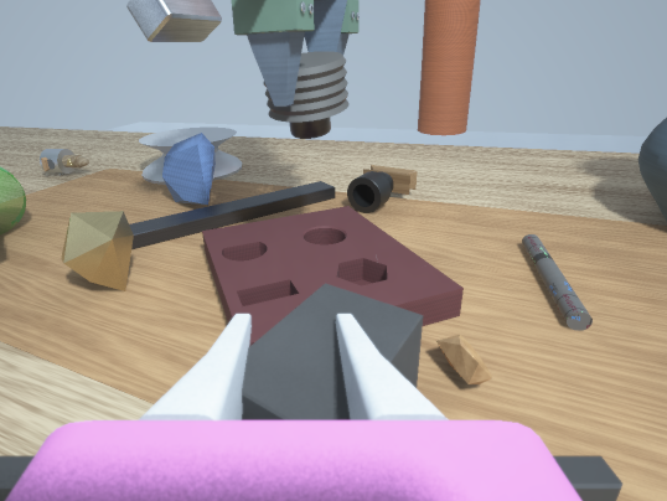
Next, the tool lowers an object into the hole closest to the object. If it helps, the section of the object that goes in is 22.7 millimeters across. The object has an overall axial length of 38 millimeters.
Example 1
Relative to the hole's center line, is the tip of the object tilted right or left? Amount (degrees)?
right, 5°

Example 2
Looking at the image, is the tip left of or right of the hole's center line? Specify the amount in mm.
left, 6.4 mm

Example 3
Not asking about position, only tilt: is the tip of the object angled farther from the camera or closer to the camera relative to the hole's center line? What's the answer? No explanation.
farther

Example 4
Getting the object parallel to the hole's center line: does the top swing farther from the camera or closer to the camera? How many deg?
farther, 10°

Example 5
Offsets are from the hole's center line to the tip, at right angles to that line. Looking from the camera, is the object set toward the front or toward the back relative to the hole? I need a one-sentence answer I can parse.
It is set toward the back.

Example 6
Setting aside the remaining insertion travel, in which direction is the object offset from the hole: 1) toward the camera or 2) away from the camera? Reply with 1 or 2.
2
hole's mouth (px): (324, 234)
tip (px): (311, 131)
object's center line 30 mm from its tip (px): (304, 76)
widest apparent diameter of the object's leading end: 39 px
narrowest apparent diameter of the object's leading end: 13 px
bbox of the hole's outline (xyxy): [303, 226, 345, 244]
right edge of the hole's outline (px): (345, 234)
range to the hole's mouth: 24.8 cm
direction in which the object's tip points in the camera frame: [0.13, 0.84, 0.52]
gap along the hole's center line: 61.8 mm
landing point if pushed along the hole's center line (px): (313, 232)
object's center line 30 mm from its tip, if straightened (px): (309, 74)
